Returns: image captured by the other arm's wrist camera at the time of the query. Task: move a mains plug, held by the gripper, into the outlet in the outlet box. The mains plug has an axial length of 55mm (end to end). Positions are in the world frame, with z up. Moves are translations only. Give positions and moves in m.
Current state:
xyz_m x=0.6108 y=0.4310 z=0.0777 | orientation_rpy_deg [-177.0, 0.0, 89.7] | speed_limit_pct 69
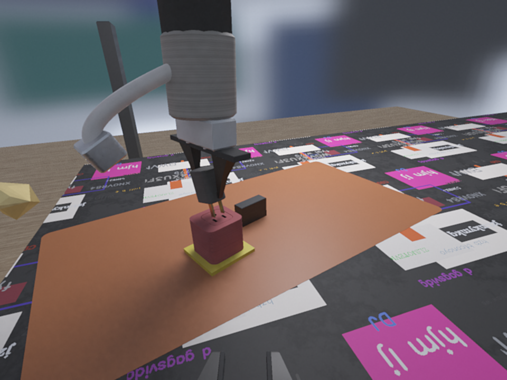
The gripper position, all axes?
x=0.6108 y=0.4310 z=0.0777

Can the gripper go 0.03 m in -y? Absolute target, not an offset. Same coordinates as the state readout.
x=0.6108 y=0.4010 z=0.0777
